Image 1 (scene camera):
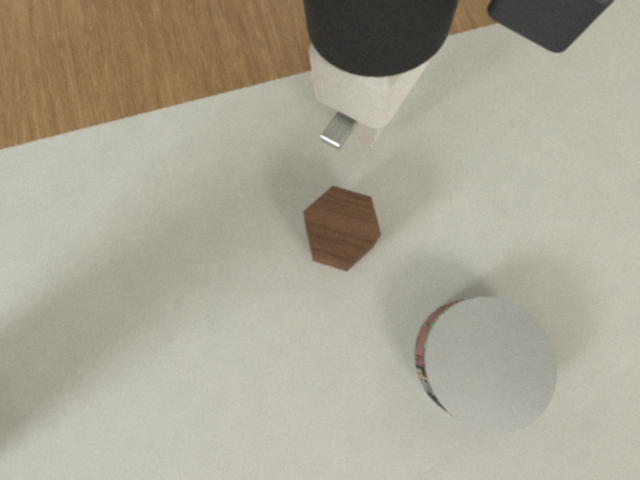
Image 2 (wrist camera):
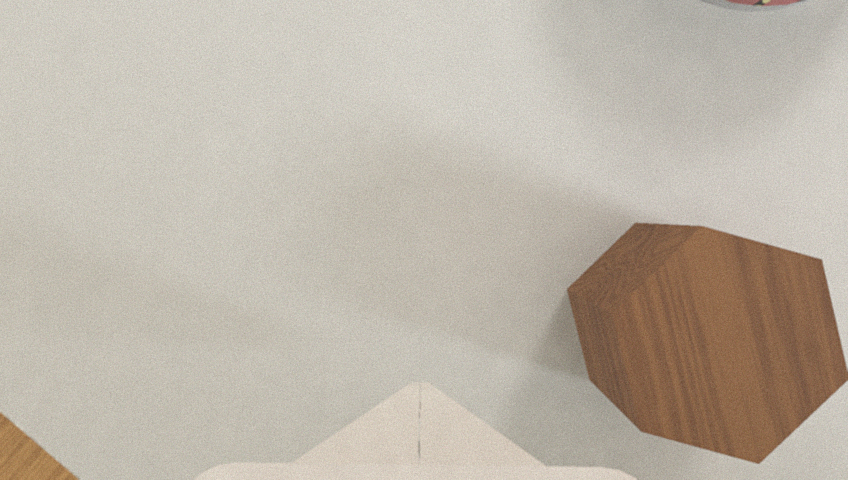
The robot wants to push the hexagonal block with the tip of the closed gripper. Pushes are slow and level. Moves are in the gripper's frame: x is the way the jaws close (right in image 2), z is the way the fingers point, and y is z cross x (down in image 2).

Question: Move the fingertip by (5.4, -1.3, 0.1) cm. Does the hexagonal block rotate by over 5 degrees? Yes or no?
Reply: No
